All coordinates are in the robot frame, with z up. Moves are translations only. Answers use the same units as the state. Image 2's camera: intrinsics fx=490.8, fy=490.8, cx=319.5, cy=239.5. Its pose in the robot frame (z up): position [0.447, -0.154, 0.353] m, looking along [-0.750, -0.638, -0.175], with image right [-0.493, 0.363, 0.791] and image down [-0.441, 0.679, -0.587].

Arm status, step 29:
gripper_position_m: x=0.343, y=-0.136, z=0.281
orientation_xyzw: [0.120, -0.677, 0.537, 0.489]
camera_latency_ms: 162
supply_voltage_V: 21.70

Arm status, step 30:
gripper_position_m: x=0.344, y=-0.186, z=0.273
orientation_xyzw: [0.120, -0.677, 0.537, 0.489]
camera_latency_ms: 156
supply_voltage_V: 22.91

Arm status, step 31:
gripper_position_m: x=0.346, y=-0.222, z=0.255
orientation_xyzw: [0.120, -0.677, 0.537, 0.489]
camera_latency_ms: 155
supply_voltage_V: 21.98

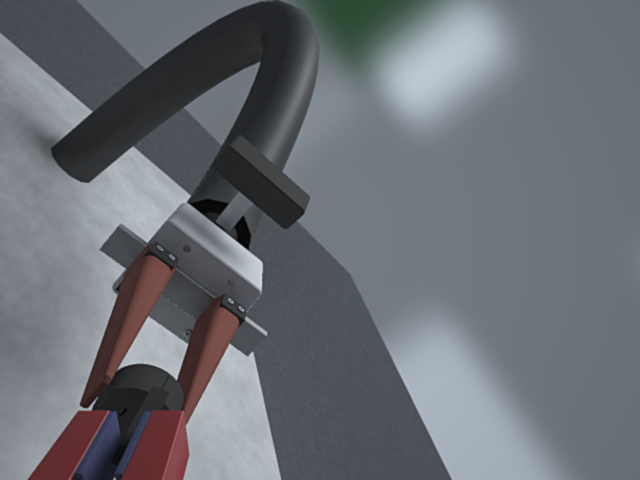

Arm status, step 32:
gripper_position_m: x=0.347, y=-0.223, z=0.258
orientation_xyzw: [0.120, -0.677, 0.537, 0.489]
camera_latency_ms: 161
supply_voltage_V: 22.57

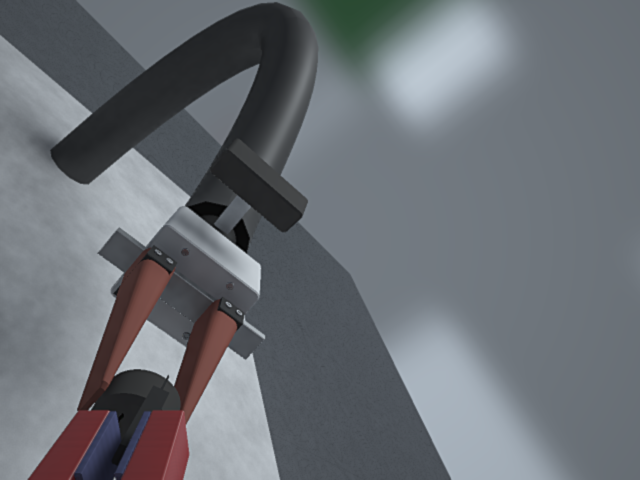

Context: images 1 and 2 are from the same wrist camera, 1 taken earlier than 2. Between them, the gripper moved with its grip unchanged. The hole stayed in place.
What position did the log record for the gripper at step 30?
x=0.344, y=-0.186, z=0.273
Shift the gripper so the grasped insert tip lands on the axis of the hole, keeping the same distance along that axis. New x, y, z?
x=0.344, y=-0.223, z=0.232
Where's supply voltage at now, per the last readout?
22.57 V
